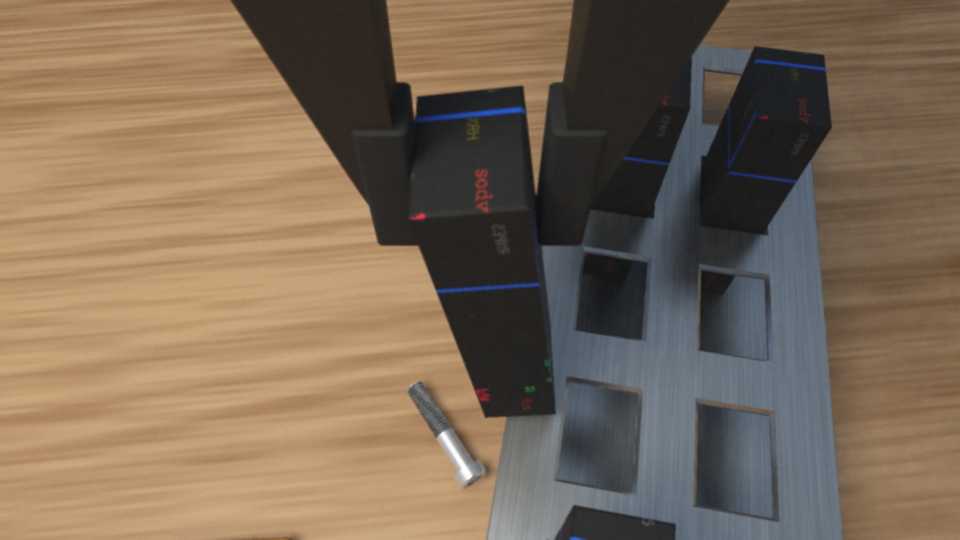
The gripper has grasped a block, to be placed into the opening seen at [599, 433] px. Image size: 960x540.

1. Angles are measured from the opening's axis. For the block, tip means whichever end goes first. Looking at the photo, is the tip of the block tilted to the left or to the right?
To the right.

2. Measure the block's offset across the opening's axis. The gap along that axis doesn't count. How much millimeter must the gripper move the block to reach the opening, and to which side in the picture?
24.1 mm to the right

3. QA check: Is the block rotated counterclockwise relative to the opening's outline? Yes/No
Yes

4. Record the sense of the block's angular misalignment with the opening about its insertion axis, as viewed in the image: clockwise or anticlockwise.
anticlockwise

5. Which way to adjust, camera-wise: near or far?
Near.

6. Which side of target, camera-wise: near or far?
Far.

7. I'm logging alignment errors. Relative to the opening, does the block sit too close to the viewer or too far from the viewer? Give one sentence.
It sits too far from the viewer.
